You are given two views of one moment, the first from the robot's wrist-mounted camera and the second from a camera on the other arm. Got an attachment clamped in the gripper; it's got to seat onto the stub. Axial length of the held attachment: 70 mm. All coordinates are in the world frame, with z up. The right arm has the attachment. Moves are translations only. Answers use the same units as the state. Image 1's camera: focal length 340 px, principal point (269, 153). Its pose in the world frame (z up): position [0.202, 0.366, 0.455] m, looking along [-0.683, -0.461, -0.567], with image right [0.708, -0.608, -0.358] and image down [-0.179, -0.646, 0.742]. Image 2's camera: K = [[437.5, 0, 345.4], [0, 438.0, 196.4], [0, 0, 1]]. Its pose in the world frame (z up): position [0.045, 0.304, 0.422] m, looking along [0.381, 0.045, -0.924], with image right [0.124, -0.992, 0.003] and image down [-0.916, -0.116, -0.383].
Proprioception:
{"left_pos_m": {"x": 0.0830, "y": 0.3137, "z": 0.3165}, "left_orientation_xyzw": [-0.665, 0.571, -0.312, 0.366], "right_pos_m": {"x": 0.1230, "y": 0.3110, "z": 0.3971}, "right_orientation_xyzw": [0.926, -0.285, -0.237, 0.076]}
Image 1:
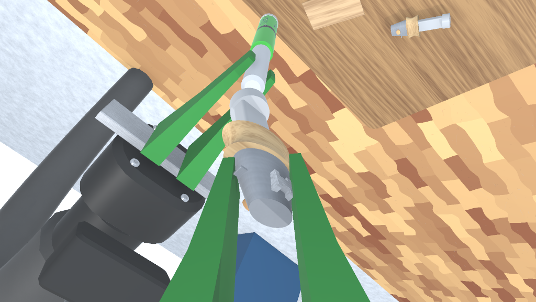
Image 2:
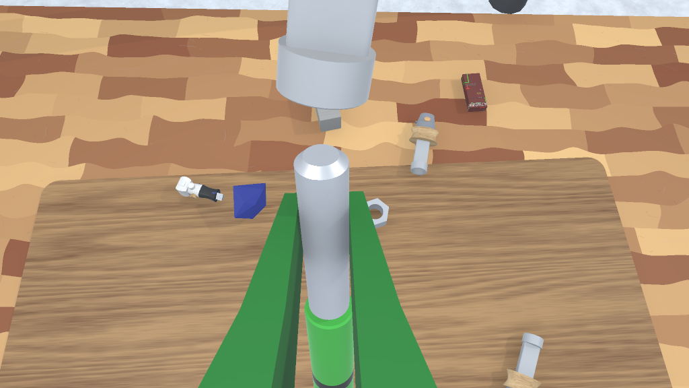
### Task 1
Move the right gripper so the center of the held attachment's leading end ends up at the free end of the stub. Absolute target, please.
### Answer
{"x": 0.1176, "y": 0.3112, "z": 0.3823}
